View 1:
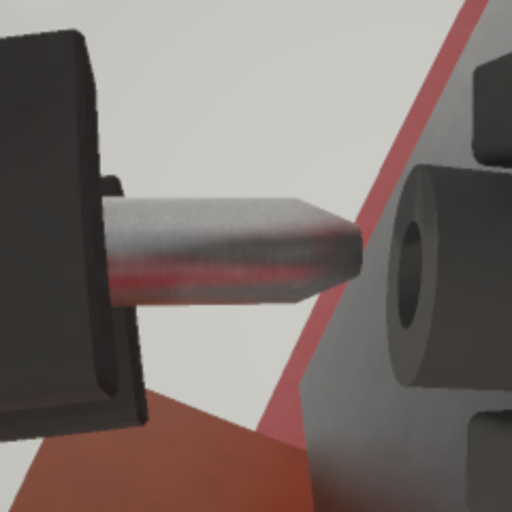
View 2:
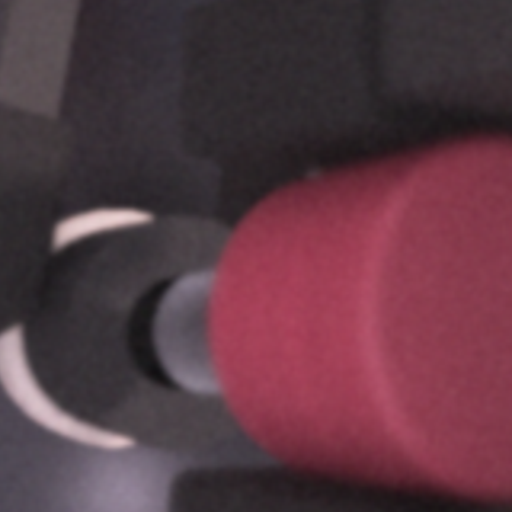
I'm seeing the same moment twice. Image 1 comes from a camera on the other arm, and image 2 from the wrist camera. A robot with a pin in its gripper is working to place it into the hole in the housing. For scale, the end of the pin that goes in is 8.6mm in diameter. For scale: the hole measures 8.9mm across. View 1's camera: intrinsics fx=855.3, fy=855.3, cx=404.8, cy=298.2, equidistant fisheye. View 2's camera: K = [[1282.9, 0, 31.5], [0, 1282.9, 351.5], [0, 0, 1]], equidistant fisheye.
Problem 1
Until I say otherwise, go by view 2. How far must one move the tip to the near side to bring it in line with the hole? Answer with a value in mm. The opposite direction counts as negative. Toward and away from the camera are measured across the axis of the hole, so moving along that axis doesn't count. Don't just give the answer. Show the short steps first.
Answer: View 2: tip at (179, 333), hole at (181, 333)
View 1: tip at (356, 250), hole at (409, 274)
Let g be the gap along the axis, d the offset away from view 2's camera, and s the offset downward in view 2
s ≈ 0.0 mm
In view 2 it looks -0.1 mm out along the axis: 0.34 g + 0.94 d = -0.1
In view 1 it looks 4.4 mm out along the axis: 0.98 g - 0.05 d + 0.21 s = 4.4
Solving: g = 4.4 mm, d = -1.7 mm
Answer: -1.7

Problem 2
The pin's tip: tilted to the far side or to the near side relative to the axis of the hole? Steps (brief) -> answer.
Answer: Tip at (179, 333)
30 mm back along its center line: (417, 322)
If it were straight, that would be at (372, 349)
The difference has a component of 44.0 px to the far side
At about 16.36 px/mm, that's 44.0 / 16.36 = 2.7 mm
Its rear end leans asin(2.7 / 30) = 5° that way, so its tip points to the near side
Answer: near side

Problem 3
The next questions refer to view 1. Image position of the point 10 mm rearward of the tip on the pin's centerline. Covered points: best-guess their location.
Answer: (234, 250)

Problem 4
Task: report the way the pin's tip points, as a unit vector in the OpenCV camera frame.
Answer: [0.96, -0.01, 0.28]

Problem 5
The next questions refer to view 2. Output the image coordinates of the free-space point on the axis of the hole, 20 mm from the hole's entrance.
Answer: (288, 341)

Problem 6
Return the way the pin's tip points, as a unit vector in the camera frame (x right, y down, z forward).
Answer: [-0.32, 0.01, 0.95]

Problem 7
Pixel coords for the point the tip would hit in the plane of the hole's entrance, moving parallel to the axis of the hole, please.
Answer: (160, 332)

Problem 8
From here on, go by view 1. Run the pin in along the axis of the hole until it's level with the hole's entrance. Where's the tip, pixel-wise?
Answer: (409, 254)
